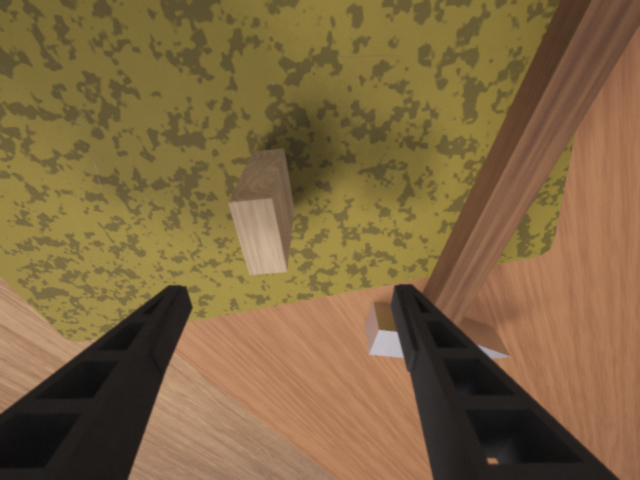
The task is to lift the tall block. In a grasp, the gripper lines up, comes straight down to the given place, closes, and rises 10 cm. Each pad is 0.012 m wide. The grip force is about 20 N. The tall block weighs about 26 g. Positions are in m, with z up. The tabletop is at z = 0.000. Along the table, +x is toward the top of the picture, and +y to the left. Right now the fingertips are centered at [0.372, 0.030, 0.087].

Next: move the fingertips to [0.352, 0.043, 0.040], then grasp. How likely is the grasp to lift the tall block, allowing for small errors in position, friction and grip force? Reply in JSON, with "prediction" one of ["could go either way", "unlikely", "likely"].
{"prediction": "unlikely"}

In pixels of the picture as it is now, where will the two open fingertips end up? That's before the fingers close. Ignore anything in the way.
[200, 261] and [346, 261]

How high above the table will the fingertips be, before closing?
0.040 m
